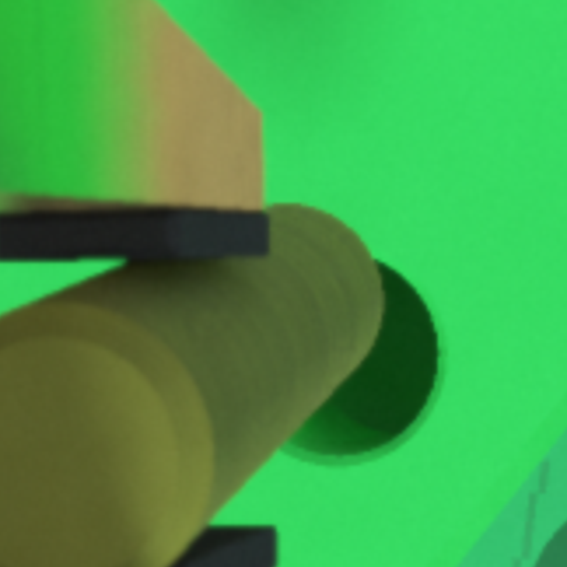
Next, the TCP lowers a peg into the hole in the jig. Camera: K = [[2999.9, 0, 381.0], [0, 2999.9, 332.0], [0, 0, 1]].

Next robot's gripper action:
Swing the peg's back end 5° left and 4° up in the image, pivoting on its tip. Shift the peg 4.2 mm down in the image. Then slide it straight in.
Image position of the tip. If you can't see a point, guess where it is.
(289, 297)
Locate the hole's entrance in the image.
(335, 354)
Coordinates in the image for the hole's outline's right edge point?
(436, 354)
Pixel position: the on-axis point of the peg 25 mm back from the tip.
(234, 335)
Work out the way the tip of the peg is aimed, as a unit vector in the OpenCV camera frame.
[0.10, -0.10, 0.99]
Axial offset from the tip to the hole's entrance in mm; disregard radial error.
Can't tell exactly when looking along the axis: roughly 0 to 18 mm. A look from the side would help.
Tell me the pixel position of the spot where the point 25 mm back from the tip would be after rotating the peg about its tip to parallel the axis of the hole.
(198, 304)
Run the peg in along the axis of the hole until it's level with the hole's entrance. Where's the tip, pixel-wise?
(333, 294)
